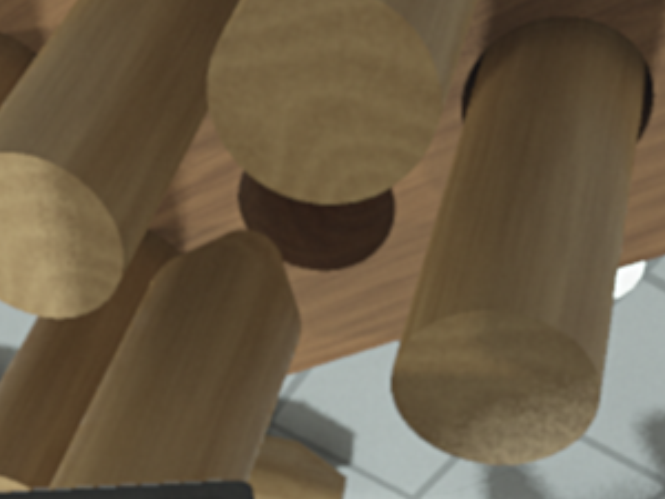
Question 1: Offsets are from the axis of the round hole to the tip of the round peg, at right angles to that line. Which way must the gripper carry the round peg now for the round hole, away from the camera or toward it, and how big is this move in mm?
Away from the camera, 2.3 mm.
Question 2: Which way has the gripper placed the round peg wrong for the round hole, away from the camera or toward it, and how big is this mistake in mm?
Toward the camera, 2.3 mm.
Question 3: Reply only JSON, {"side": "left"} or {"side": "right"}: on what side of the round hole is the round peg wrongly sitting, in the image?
{"side": "left"}
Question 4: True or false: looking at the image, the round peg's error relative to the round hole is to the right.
False
